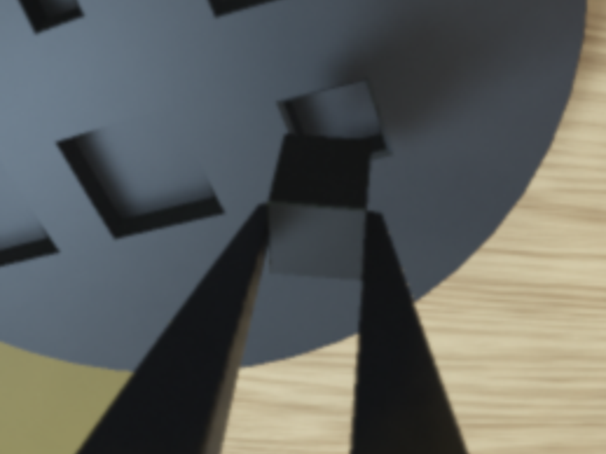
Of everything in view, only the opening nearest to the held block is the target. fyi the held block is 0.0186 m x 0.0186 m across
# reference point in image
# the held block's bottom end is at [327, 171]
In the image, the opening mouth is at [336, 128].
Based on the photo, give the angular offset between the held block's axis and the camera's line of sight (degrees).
37 deg

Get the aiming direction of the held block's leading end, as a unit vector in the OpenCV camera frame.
[0.01, -0.62, 0.79]

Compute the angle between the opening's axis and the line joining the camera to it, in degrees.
34 deg

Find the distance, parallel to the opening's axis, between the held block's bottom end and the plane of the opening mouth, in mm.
14.5 mm

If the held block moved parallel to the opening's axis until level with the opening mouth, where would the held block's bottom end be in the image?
[329, 133]

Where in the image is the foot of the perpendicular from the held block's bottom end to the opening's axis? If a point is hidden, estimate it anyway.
[334, 166]

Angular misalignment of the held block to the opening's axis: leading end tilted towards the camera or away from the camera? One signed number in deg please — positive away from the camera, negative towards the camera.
0

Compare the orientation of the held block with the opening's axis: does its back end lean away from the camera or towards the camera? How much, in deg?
0 deg

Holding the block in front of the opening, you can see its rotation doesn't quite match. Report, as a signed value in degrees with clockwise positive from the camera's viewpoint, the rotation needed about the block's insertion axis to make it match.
-19 degrees

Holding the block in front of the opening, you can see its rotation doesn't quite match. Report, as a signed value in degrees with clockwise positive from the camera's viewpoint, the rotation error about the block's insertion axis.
+19 degrees

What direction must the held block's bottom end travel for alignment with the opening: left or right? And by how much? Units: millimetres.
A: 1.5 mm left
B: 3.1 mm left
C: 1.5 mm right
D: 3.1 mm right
C

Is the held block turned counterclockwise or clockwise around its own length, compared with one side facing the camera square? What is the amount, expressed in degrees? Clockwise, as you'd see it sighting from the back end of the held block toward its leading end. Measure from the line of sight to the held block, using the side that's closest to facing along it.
counterclockwise, 6 deg

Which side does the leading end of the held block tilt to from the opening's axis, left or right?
right

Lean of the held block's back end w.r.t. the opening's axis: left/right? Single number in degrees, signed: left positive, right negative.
3

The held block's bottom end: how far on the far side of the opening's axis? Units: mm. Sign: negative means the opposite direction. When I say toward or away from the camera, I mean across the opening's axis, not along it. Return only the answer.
1.4

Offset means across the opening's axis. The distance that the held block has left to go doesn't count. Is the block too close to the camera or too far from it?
Too far

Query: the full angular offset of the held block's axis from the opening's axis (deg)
3 deg
